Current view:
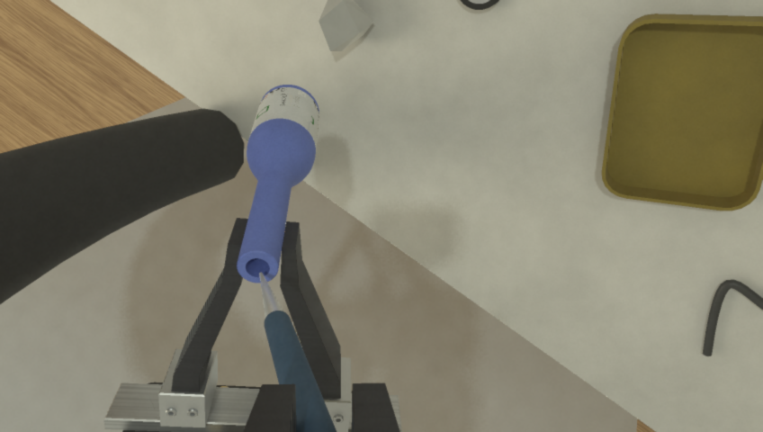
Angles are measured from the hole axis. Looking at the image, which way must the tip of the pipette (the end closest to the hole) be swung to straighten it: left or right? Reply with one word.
right
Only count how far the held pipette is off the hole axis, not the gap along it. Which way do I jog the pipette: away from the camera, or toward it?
away
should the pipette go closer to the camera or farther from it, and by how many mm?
farther from the camera, 1.1 mm
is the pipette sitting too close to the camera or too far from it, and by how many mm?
too close to the camera, 1.1 mm
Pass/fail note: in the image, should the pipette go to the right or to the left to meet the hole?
To the left
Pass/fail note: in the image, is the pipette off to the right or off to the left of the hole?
Off to the right
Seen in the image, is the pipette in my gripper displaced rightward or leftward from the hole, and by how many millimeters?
Rightward, 1.4 mm
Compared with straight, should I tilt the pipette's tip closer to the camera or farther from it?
Closer to the camera.
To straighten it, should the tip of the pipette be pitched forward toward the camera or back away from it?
The tip should be pitched forward toward the camera.
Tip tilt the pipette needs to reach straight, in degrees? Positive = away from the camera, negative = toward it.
-28°
